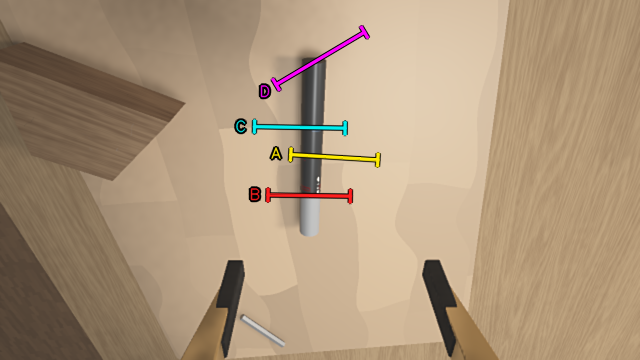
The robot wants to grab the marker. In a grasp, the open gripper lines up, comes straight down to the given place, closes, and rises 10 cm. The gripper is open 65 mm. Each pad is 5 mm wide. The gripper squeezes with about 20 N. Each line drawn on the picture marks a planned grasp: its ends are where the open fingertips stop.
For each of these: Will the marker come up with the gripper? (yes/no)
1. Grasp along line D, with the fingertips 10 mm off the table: no
